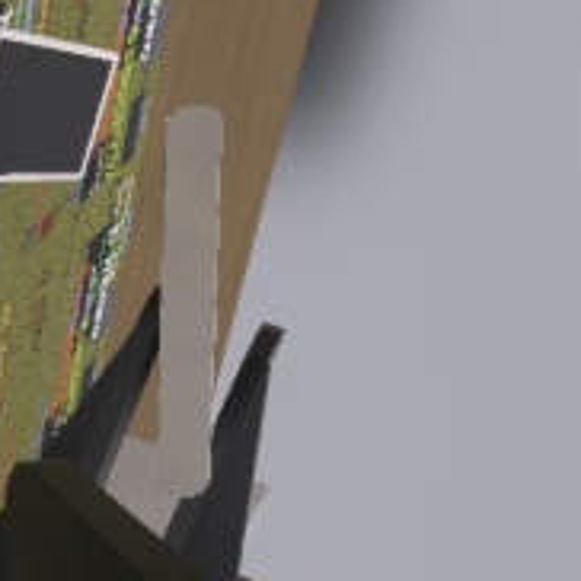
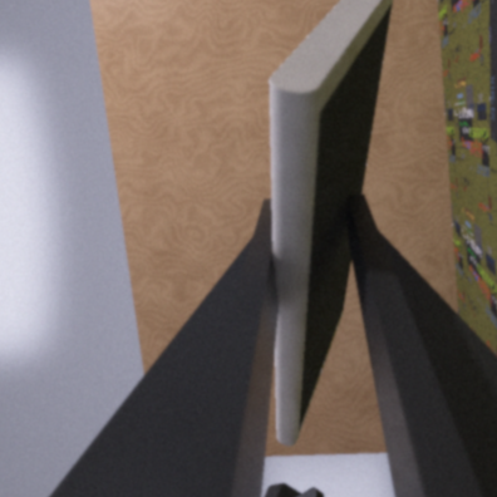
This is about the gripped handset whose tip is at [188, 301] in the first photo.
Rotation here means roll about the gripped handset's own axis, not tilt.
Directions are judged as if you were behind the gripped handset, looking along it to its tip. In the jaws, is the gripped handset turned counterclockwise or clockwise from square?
clockwise

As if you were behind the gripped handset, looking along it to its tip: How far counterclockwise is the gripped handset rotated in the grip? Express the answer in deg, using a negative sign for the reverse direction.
-22

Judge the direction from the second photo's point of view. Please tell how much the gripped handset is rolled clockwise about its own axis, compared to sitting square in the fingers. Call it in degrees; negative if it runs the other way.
22

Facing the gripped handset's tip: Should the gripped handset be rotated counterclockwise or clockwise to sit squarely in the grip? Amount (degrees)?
22 degrees clockwise
